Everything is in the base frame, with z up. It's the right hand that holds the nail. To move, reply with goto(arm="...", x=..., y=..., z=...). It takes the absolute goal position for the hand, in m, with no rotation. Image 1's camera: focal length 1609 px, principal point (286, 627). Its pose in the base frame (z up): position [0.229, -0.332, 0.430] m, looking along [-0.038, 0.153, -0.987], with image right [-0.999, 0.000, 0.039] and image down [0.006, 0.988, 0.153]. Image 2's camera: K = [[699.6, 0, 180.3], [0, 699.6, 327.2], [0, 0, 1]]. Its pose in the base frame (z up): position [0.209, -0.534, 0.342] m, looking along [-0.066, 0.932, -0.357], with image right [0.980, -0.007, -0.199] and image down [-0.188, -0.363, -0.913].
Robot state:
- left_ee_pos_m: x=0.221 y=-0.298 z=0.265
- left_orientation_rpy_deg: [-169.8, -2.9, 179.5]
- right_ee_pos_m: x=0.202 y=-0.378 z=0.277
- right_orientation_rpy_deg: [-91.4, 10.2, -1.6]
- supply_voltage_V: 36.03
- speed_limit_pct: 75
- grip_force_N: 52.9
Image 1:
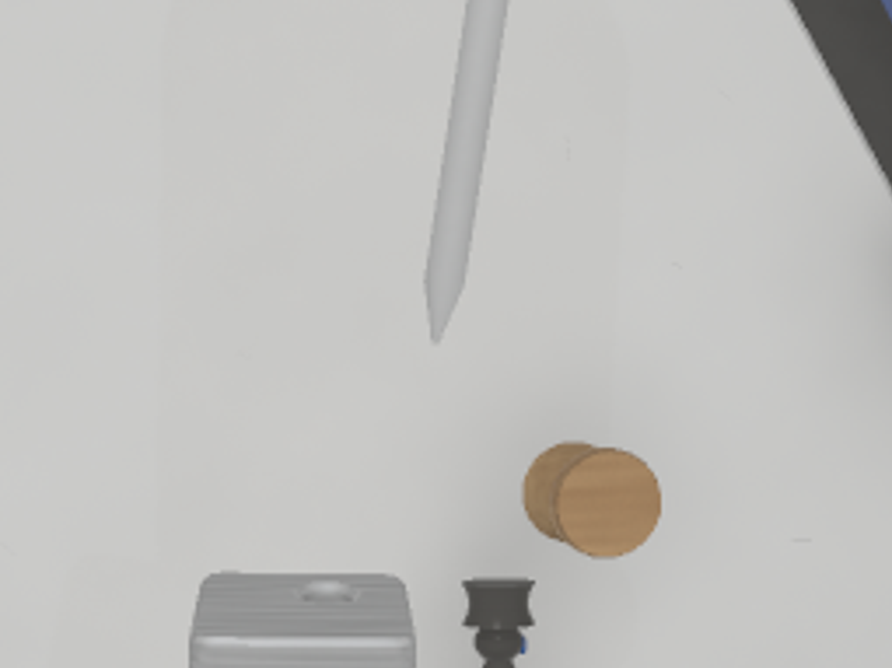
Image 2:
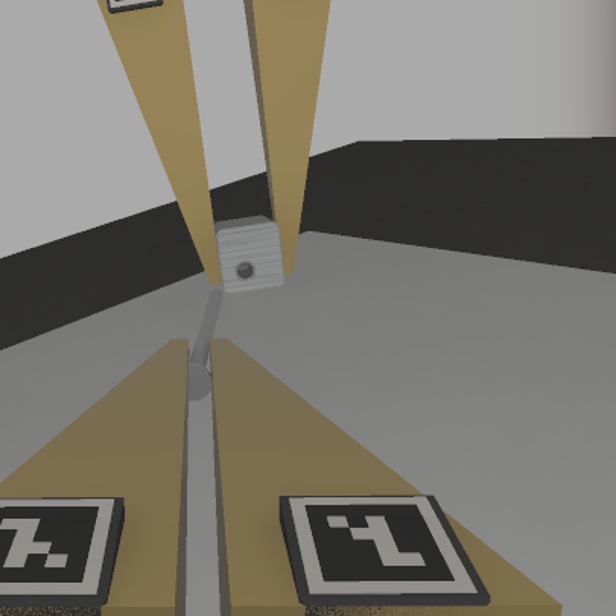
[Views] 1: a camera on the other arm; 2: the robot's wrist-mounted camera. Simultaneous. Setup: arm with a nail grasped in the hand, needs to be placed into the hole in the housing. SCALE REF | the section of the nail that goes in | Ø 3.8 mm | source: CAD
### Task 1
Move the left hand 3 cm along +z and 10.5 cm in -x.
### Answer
goto(arm="left", x=0.116, y=-0.298, z=0.295)
